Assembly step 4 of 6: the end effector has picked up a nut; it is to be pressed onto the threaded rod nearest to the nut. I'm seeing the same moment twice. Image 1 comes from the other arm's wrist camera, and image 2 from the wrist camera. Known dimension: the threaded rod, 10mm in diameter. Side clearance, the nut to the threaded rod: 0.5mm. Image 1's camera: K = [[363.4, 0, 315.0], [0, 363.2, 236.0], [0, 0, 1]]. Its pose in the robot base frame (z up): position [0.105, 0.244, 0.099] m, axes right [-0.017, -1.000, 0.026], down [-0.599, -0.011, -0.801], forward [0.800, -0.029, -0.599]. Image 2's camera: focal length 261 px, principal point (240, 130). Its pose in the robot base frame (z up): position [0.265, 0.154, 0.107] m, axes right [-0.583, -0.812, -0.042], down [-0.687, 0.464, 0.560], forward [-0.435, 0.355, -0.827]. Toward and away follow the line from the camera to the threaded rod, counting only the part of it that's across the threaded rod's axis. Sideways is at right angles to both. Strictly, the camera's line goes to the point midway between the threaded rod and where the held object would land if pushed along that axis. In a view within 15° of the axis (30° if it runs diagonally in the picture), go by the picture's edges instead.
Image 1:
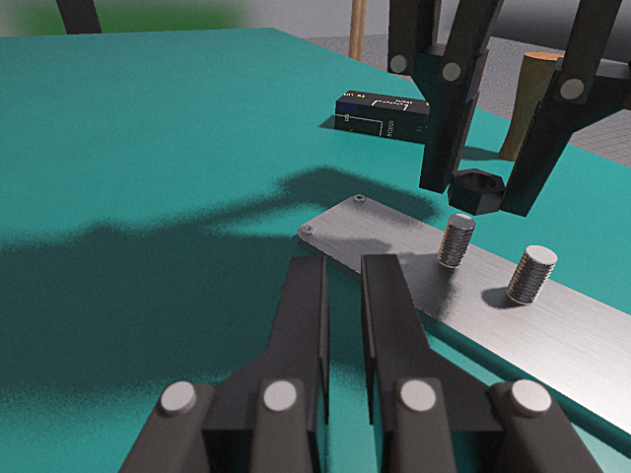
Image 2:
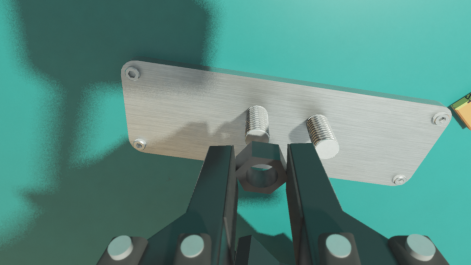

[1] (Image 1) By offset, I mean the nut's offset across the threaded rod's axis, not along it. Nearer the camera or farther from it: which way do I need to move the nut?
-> Farther from it.
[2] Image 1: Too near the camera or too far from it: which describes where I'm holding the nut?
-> Too near the camera.
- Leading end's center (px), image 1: (471, 201)
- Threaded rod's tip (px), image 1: (462, 220)
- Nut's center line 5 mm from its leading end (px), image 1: (475, 189)
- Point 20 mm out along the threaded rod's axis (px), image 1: (478, 171)
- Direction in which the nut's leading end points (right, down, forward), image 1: [-0.02, 0.79, 0.61]
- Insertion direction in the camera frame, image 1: [-0.03, 0.80, 0.60]
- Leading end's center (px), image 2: (261, 159)
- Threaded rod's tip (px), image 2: (257, 140)
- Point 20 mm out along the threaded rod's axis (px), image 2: (258, 176)
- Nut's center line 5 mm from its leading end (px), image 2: (261, 169)
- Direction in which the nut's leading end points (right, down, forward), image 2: [0.04, -0.57, 0.82]
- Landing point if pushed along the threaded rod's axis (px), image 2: (260, 144)
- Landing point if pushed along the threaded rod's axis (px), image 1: (464, 223)
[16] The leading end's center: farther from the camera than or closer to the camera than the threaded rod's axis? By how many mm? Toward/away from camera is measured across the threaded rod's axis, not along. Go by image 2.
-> Farther, 1.8 mm
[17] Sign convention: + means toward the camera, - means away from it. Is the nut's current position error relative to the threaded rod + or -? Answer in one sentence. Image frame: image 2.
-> The error is -.
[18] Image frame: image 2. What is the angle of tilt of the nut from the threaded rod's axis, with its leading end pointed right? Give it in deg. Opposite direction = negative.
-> 0
